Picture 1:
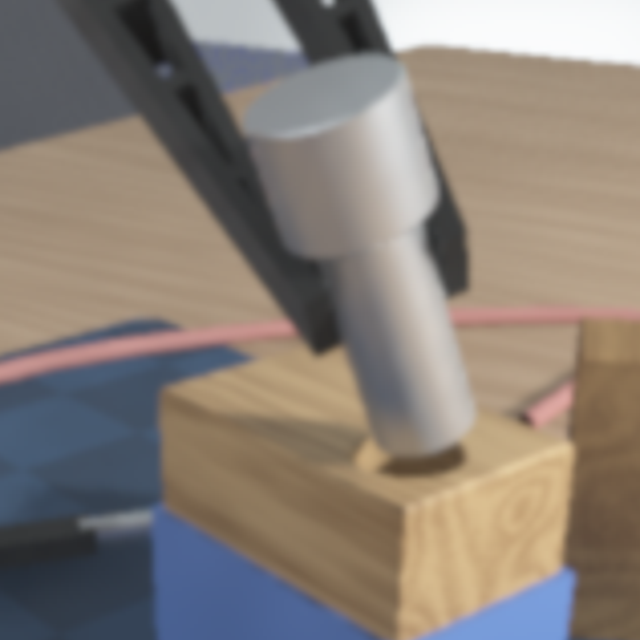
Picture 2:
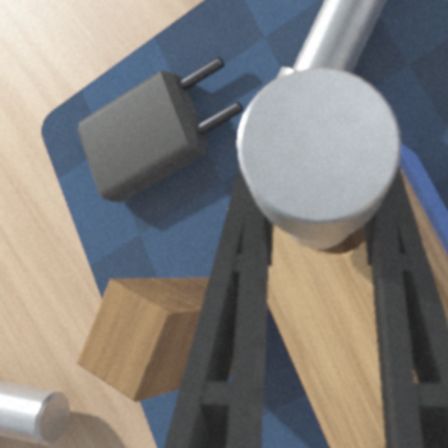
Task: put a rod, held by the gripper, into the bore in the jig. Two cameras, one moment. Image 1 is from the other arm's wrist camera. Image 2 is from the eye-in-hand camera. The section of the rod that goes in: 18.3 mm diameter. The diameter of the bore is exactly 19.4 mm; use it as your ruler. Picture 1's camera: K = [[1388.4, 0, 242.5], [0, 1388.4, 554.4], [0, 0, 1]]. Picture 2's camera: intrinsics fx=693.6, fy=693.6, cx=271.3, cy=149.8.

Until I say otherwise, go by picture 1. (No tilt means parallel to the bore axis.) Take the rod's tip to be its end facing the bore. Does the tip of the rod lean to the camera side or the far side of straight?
It leans to the far side, by 12°.
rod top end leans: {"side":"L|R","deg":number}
{"side":"L","deg":17}
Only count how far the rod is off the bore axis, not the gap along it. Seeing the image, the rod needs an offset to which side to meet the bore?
The left
